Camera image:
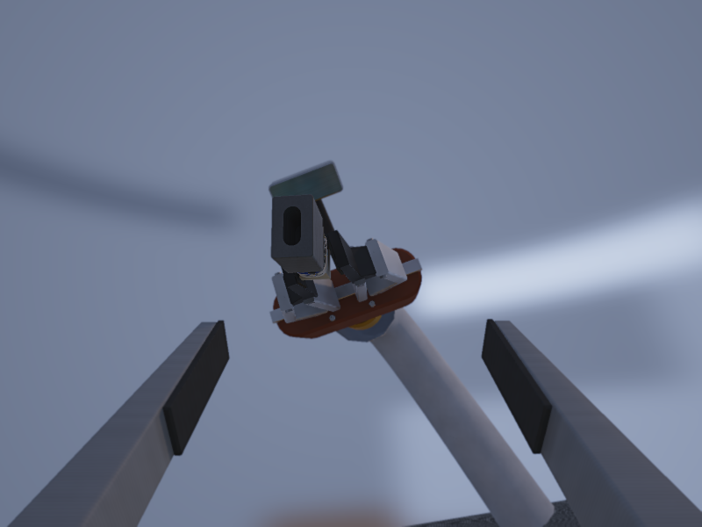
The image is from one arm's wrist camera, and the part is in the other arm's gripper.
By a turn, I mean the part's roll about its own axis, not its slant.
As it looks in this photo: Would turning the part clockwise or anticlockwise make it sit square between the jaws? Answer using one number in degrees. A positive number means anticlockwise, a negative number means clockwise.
17

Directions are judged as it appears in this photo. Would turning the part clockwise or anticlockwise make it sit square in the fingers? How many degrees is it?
17° anticlockwise

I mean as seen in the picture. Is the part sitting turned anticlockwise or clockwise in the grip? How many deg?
17° clockwise

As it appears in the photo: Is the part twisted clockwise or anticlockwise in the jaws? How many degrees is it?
17° clockwise
